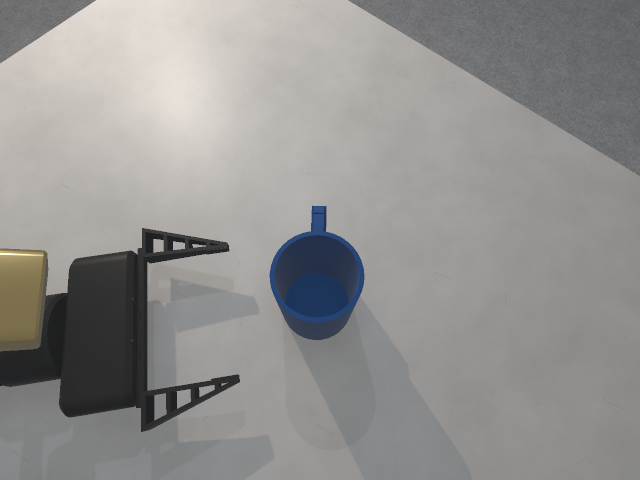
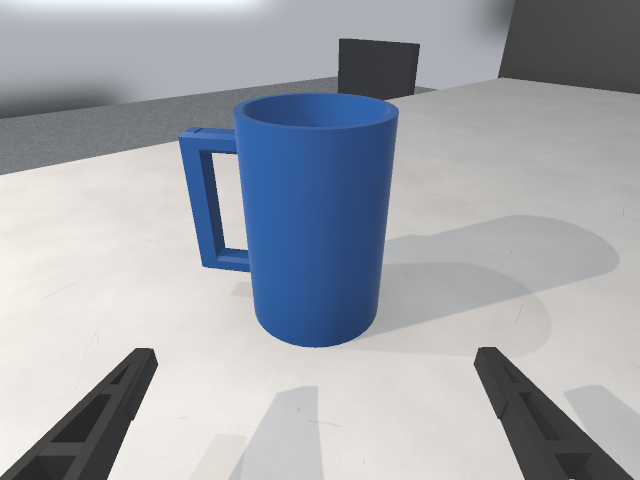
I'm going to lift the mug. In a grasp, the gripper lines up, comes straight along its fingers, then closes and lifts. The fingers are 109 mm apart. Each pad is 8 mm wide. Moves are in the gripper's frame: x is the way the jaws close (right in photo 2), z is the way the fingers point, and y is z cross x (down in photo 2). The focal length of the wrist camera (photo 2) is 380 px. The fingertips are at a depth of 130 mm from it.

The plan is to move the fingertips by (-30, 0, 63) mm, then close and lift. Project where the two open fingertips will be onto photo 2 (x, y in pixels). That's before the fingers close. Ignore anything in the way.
(141, 254) and (368, 254)

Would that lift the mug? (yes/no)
no
